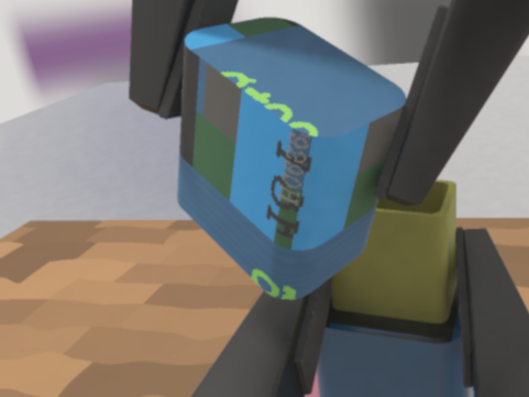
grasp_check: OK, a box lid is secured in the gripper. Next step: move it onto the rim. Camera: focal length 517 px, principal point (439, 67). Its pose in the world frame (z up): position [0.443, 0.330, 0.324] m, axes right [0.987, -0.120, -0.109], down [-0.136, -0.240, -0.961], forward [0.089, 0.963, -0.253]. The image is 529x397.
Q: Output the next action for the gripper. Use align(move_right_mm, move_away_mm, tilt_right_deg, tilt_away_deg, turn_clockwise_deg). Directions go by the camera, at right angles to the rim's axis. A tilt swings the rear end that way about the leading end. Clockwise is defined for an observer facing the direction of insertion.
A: align(19.4, 11.6, -13, 15, -23)

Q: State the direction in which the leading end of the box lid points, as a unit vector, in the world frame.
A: [-0.33, 0.25, -0.91]

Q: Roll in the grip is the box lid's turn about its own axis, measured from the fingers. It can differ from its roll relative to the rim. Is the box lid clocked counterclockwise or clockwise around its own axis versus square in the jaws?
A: clockwise

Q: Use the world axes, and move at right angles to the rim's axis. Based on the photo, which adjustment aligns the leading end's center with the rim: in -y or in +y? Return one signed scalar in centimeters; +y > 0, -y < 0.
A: 1.36

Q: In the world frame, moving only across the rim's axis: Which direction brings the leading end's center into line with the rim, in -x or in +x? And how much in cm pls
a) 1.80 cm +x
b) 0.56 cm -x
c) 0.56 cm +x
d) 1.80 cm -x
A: a

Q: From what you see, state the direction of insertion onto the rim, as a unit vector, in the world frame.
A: [-0.10, 0.03, -0.99]

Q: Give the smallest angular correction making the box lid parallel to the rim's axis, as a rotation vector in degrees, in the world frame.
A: [-13, -14, 1]
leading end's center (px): (272, 218)
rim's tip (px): (392, 192)
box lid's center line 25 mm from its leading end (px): (295, 76)
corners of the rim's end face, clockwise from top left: (346, 171), (458, 181), (446, 217), (320, 205)
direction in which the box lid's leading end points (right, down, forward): [-0.26, 0.86, 0.44]
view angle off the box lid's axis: 45°
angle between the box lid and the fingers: 24°
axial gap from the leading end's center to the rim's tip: 0.47 cm
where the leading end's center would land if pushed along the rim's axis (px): (275, 245)
